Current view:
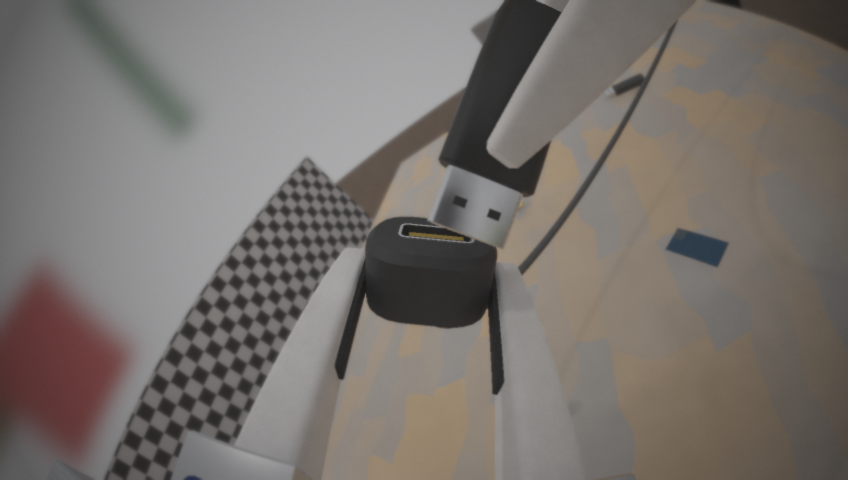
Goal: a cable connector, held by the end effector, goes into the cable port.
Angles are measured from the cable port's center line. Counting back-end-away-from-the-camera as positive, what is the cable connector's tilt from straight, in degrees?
26 degrees
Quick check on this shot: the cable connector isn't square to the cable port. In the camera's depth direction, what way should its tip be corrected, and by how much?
Away from the camera, 26°
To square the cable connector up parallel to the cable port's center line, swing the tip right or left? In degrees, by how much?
13° right
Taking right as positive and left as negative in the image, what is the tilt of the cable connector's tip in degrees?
-13°
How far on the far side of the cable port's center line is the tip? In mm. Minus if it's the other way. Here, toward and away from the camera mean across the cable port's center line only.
-10
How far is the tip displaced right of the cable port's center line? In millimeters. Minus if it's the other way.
5
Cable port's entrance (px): (436, 233)
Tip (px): (464, 235)
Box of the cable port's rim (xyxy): [400, 224, 471, 242]
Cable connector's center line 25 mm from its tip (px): (508, 112)
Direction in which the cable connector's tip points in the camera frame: [-0.35, 0.94, 0.03]
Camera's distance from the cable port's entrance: 7.2 cm
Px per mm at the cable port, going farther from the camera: 2.1
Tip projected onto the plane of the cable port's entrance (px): (461, 258)
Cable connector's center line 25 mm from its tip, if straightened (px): (483, 93)
